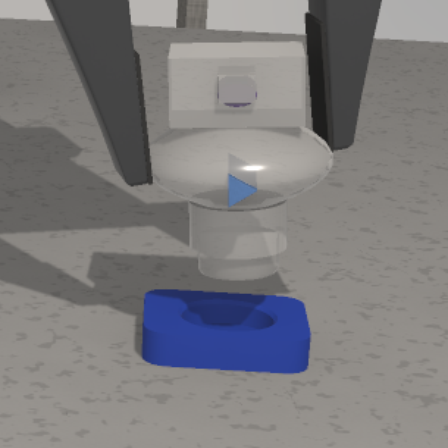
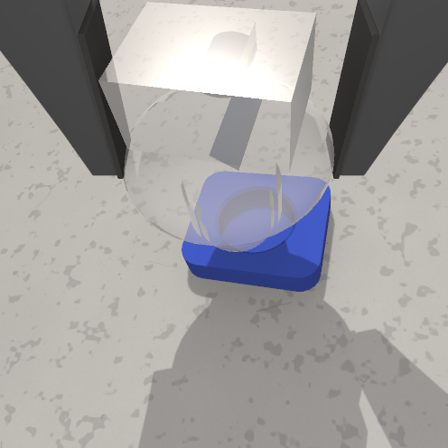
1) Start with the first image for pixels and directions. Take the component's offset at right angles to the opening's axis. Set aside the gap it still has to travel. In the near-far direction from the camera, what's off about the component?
It's too far from the camera.
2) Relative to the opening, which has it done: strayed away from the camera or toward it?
away
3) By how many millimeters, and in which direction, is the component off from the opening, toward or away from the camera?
8.5 mm away from the camera
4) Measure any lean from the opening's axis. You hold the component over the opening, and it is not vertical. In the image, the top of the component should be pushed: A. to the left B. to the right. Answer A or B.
B
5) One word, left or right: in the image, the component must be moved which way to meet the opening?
left
